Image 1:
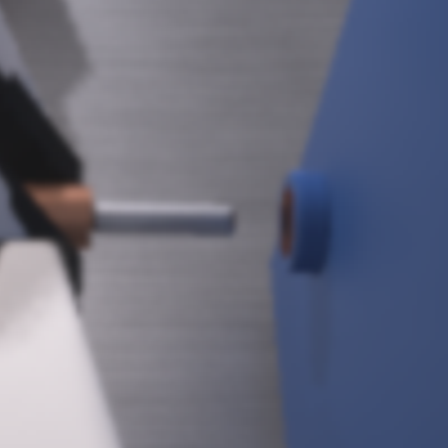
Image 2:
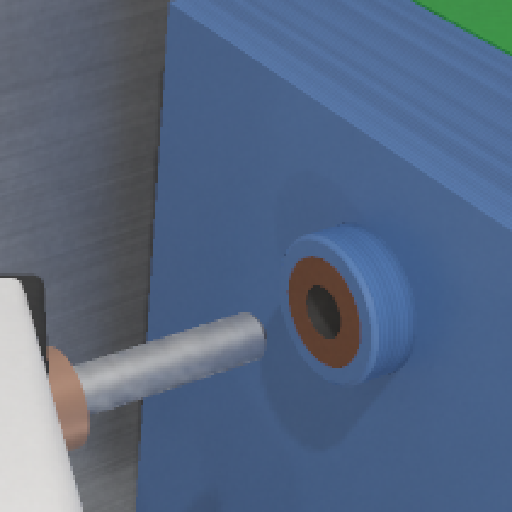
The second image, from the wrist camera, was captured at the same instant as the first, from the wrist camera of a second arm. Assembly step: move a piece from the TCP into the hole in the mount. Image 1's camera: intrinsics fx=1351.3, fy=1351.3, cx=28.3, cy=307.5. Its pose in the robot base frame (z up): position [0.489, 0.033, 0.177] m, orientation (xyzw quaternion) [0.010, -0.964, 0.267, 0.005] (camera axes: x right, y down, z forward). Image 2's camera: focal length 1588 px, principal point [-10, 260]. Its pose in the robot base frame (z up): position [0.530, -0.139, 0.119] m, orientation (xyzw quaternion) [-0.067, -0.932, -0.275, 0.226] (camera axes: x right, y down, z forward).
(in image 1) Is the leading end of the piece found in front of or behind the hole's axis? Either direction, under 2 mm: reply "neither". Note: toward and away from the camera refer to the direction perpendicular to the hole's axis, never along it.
neither
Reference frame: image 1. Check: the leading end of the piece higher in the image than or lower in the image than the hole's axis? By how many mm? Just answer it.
0 mm
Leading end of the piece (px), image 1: [234, 221]
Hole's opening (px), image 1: [286, 222]
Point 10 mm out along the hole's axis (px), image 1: [207, 220]
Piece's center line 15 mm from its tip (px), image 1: [115, 218]
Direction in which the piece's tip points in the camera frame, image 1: [1.00, 0.02, 0.00]
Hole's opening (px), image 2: [323, 312]
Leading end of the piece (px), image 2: [256, 333]
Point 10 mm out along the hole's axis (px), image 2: [222, 345]
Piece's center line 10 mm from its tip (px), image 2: [151, 368]
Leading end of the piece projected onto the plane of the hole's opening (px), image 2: [323, 312]
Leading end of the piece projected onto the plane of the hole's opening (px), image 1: [286, 222]
